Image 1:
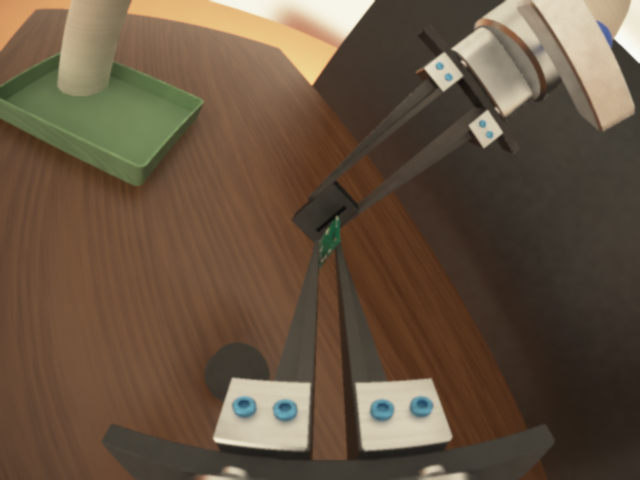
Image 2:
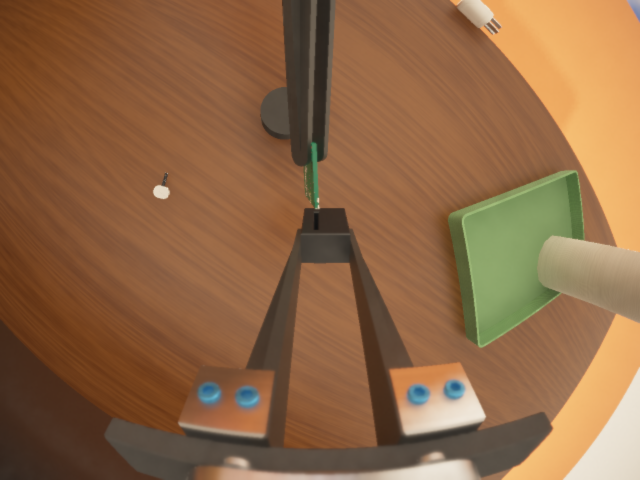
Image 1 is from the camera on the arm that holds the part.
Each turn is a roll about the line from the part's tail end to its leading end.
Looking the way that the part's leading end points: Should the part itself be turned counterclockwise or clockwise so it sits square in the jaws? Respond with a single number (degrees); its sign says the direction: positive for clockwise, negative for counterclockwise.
-32

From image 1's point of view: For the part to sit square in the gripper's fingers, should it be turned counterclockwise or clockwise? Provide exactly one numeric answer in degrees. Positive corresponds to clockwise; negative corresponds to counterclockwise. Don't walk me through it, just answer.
-32

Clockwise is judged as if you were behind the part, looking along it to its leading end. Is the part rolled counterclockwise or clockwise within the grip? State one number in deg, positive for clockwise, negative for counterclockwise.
32
